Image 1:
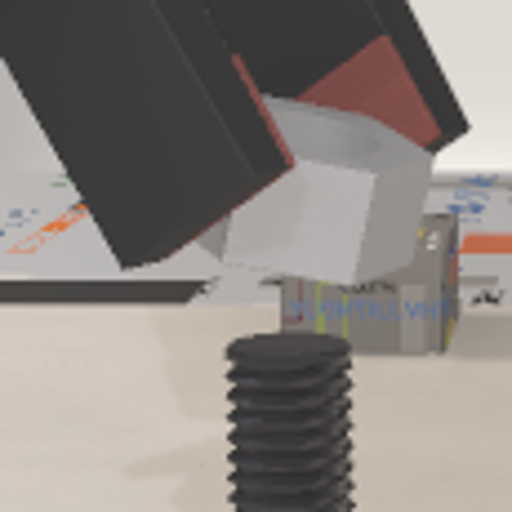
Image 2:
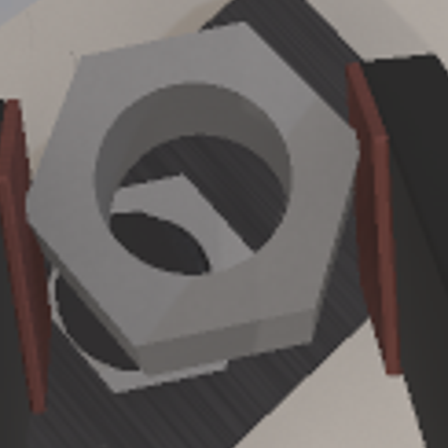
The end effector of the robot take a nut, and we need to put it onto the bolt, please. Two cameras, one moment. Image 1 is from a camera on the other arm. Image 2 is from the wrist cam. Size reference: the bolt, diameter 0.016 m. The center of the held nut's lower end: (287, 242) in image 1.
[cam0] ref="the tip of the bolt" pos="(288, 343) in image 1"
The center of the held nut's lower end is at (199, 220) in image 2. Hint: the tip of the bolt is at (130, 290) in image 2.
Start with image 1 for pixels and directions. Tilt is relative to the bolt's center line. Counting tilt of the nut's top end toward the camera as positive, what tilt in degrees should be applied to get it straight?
-8°
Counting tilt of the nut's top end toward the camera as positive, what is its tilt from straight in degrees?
8°
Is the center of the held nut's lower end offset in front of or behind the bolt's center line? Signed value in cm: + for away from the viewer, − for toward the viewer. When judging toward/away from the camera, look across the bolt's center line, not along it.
-1.0
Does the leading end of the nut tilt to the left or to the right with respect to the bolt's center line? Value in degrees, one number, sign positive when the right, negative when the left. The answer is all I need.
-12
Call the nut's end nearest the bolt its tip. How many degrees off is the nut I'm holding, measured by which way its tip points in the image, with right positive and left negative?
-12°
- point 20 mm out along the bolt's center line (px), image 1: (284, 180)
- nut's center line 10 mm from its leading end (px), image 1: (303, 161)
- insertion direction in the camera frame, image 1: [0.01, 0.98, 0.20]
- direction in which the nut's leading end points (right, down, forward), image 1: [-0.21, 0.92, 0.32]
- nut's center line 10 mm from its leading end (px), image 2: (194, 188)
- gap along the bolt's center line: 1.4 cm
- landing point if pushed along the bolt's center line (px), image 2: (200, 224)
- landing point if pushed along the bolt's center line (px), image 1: (289, 359)
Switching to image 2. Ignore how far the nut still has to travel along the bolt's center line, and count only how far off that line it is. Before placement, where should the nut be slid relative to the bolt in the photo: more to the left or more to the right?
It should be slid more to the left.
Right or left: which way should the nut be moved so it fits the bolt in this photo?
left
